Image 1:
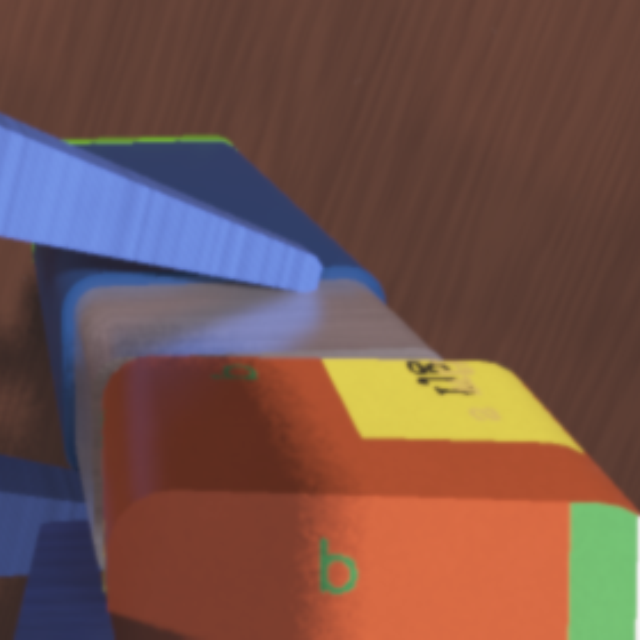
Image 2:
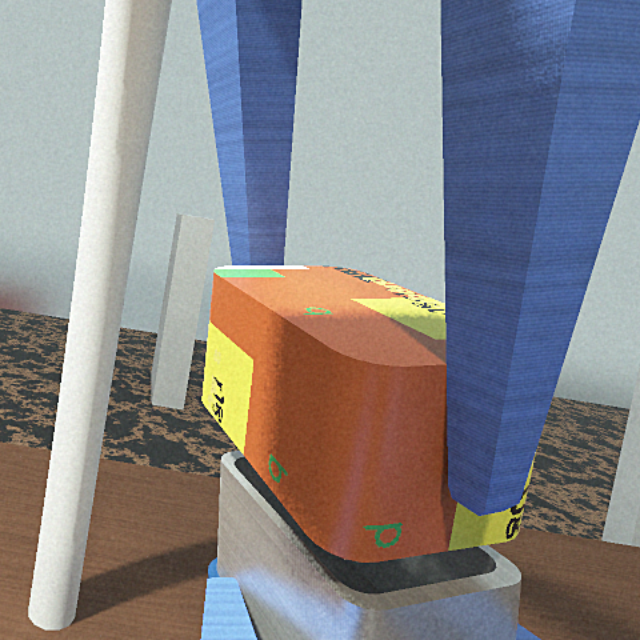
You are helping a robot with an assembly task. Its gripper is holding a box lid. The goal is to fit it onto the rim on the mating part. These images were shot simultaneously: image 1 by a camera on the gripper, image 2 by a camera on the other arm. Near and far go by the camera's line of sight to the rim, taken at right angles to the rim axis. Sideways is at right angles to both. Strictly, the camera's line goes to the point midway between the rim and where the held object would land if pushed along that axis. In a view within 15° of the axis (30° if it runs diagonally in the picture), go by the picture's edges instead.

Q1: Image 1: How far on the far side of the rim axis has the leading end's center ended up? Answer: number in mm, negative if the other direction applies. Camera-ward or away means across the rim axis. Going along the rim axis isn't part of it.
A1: -0.2
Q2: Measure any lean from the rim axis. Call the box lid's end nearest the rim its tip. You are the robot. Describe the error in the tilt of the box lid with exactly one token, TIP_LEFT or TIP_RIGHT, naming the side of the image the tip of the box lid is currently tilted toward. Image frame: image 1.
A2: TIP_RIGHT
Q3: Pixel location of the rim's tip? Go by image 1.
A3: (272, 464)
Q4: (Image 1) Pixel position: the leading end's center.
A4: (313, 493)
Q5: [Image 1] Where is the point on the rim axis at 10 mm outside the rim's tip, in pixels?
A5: (295, 509)
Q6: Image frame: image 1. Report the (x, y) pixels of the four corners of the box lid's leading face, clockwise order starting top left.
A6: (100, 353), (534, 361), (530, 636), (104, 618)
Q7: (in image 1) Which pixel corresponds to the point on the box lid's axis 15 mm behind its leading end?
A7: (345, 575)
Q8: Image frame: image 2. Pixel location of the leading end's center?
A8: (332, 450)
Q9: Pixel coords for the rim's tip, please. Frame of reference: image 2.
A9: (345, 504)
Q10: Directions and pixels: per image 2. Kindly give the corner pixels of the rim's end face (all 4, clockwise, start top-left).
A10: (213, 453), (339, 440), (537, 580), (356, 615)
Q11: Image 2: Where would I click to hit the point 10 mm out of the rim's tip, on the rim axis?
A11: (348, 452)
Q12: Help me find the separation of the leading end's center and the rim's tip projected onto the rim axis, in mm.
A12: 9.3
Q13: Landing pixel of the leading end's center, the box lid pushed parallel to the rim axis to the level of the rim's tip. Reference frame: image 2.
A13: (330, 498)
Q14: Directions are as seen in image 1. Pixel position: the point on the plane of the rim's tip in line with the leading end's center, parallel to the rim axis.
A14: (290, 452)
